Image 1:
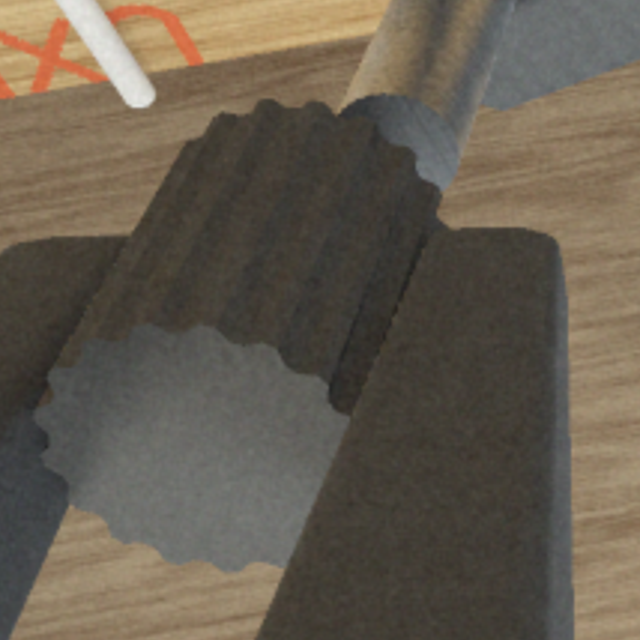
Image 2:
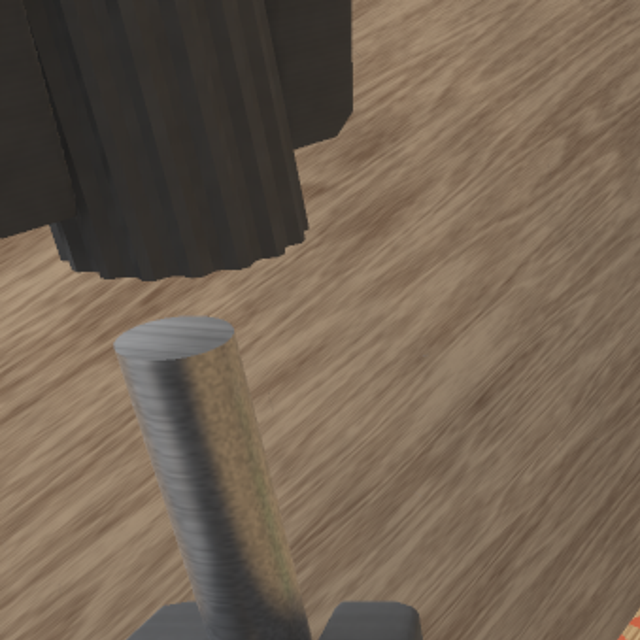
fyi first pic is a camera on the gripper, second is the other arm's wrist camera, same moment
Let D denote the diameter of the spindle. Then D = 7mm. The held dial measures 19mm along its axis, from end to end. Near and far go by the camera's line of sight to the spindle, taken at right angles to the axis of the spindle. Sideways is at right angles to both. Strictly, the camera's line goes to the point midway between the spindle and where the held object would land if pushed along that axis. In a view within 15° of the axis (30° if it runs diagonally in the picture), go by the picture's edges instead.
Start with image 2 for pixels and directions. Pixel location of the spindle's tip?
[174, 337]
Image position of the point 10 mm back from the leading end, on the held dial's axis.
[139, 56]
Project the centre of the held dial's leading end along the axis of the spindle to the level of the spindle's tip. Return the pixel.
[207, 314]
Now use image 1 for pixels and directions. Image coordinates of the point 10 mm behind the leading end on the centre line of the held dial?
[259, 331]
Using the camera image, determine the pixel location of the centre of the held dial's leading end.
[311, 218]
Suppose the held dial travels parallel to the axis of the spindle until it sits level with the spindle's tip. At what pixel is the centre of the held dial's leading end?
[332, 171]
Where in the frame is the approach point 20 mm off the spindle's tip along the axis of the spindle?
[301, 378]
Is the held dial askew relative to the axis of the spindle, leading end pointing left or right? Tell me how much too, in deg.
0°
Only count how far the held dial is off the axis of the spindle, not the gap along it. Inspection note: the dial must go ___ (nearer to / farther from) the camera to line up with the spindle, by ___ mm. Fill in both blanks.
Nearer to, 2.9 mm
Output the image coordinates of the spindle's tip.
[394, 149]
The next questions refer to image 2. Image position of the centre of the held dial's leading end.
[187, 239]
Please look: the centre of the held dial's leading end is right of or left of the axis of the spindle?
right
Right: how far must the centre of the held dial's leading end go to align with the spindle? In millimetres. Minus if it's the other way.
-2.3
